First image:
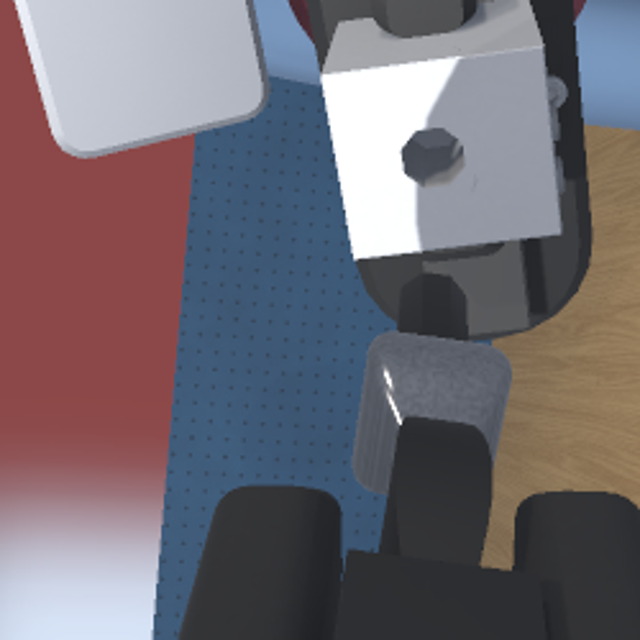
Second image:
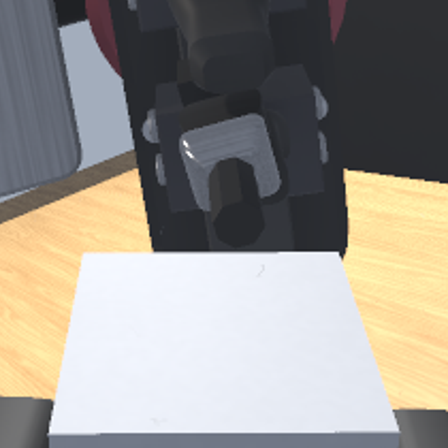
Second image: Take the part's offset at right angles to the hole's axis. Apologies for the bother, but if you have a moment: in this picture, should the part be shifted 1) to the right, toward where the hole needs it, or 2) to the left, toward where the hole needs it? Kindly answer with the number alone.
2

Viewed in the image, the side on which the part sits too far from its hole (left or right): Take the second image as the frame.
Right
